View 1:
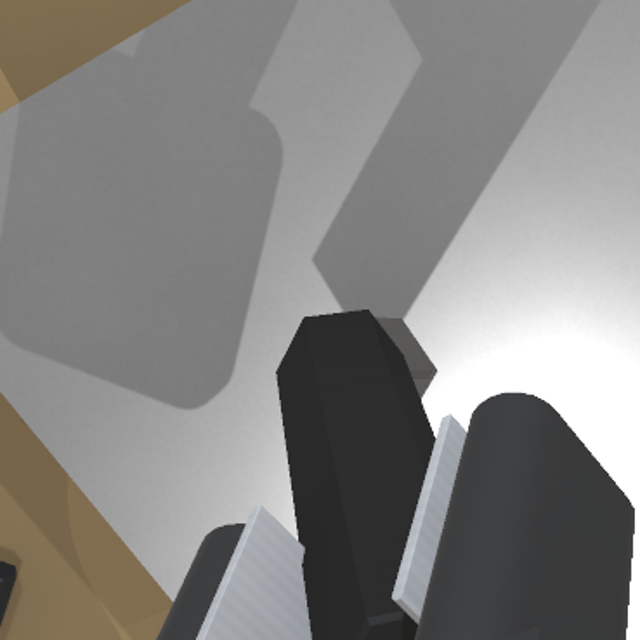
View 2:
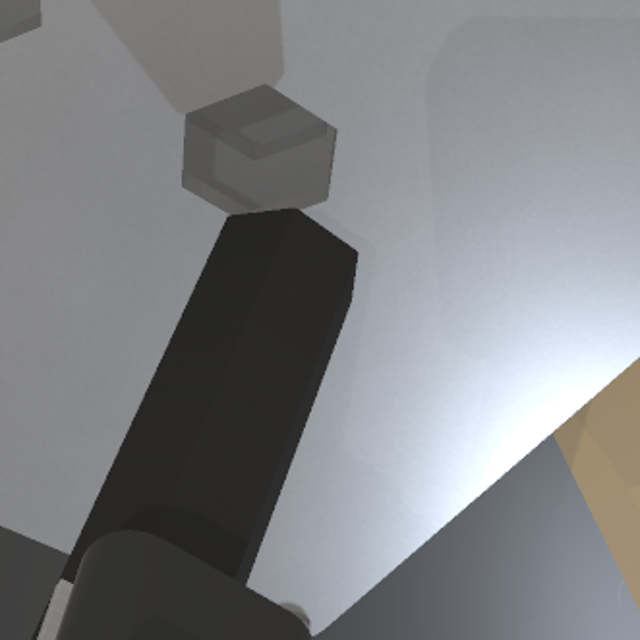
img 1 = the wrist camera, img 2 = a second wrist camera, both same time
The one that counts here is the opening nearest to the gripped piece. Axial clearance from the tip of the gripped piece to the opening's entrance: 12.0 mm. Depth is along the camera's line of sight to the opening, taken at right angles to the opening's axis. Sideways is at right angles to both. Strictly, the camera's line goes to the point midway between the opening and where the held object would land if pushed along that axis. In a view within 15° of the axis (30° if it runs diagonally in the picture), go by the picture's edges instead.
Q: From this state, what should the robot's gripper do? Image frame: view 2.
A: Swing the gripped piece's tail end 17 degrees to the right and 12 degrees toward the viewer, pivoting on its tip. Shift the gripped piece 4 mm to the left and 6 mm toward the viewer. Then slide it straight in.
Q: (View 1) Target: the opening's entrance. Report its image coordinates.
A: [372, 369]
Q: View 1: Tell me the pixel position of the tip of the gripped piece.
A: [340, 361]
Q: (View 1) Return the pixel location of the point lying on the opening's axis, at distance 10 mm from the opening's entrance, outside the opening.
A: [356, 398]
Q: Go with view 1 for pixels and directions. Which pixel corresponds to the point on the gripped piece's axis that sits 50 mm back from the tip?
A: [381, 520]
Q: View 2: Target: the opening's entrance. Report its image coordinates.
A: [258, 158]
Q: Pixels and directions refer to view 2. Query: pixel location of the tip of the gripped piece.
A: [292, 255]
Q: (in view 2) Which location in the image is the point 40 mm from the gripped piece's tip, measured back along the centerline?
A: [177, 533]
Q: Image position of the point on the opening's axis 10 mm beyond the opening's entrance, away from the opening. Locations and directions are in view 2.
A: [256, 205]
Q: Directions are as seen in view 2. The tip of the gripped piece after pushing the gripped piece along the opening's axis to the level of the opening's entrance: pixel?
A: [292, 198]
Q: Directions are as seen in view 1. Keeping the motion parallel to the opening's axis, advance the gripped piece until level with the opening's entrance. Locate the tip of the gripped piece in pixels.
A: [360, 329]
